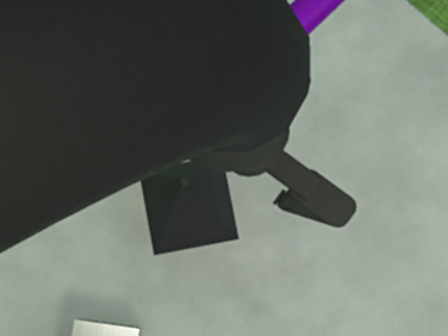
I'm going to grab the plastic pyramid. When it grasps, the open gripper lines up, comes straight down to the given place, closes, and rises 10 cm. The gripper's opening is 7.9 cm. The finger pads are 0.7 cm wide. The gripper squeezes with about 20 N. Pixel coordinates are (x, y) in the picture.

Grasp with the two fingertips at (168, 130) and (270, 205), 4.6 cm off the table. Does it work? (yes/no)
no
